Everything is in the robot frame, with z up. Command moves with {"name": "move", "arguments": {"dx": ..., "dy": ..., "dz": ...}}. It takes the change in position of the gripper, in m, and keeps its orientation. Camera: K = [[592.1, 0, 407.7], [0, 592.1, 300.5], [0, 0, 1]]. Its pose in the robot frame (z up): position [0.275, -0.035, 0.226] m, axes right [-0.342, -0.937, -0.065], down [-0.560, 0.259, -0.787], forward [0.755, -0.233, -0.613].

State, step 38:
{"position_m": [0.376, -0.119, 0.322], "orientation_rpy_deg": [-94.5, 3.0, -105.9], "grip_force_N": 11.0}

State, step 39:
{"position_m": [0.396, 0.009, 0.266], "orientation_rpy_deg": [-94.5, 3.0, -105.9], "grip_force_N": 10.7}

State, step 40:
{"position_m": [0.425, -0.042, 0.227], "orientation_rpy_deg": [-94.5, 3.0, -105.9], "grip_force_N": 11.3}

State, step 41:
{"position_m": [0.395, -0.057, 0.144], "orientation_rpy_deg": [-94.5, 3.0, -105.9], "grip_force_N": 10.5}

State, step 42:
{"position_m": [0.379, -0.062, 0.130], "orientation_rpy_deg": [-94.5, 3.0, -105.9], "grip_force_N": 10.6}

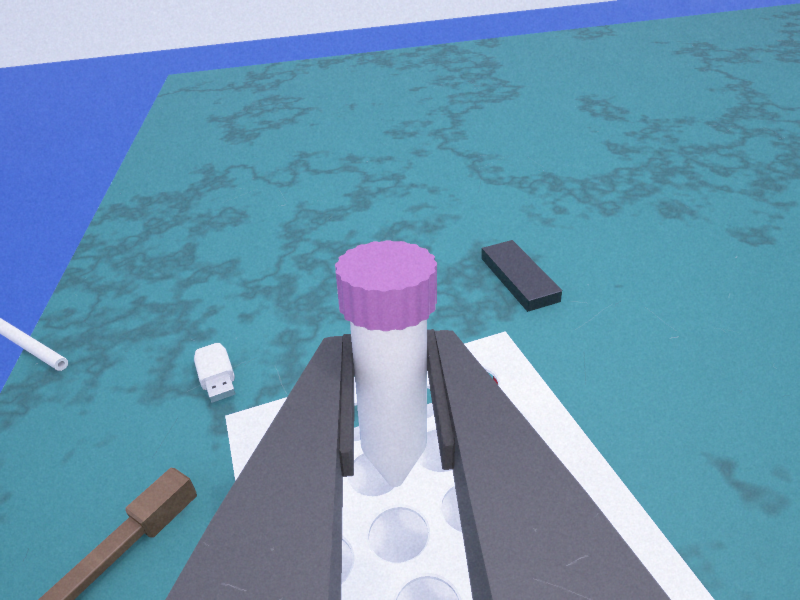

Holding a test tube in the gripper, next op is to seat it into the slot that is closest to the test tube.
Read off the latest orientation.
[-94.5, 3.0, -105.9]
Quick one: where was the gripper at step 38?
[0.376, -0.119, 0.322]
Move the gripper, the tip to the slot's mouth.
{"name": "move", "arguments": {"dx": 0.006, "dy": 0.000, "dz": -0.035}}
